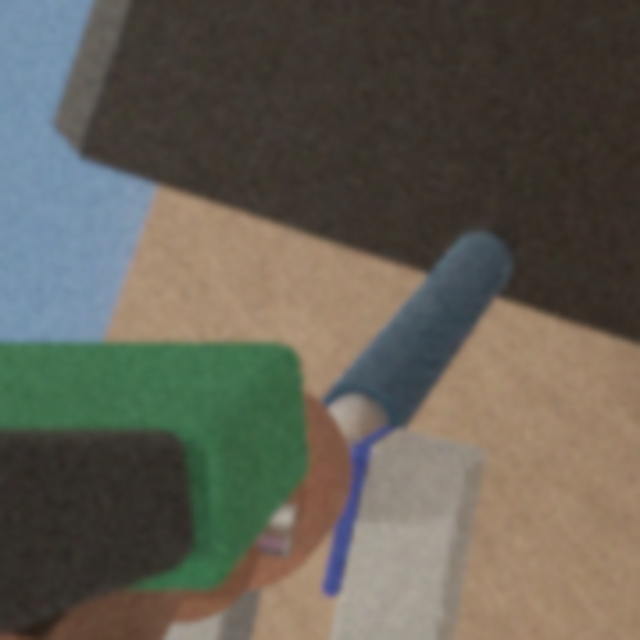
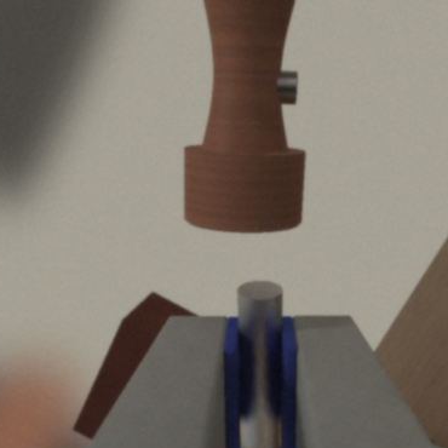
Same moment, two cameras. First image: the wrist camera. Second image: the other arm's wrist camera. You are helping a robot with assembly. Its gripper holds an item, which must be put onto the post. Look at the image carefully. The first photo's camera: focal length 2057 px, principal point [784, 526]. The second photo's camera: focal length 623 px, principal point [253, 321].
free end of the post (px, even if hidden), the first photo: [292, 507]
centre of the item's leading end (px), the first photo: [253, 468]
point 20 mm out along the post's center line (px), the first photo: [233, 583]
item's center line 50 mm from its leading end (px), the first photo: [95, 617]
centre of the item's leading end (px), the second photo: [243, 220]
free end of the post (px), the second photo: [260, 289]
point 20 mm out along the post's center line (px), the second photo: [259, 145]
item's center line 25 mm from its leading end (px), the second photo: [248, 29]
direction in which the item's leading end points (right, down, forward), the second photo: [-0.03, 0.94, 0.34]
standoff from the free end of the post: 8.2 mm
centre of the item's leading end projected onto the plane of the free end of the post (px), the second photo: [244, 273]
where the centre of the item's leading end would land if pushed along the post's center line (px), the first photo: [277, 442]
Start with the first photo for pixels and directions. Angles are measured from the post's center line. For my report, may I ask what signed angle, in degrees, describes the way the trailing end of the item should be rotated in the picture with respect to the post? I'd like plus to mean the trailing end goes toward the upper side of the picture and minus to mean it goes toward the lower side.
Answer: -6°
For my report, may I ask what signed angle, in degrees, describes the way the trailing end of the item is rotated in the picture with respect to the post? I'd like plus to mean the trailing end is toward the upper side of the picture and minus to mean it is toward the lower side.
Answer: +6°
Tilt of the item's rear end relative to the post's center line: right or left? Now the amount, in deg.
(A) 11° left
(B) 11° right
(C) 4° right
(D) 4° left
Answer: C
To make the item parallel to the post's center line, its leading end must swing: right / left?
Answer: right
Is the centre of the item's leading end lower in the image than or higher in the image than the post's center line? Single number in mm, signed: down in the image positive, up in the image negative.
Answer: -6.2
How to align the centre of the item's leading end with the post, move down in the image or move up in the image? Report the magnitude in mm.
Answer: down, 6.2 mm
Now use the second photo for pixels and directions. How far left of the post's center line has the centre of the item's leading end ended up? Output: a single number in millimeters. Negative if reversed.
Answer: 2.3
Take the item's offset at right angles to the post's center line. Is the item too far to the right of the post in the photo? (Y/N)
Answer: N
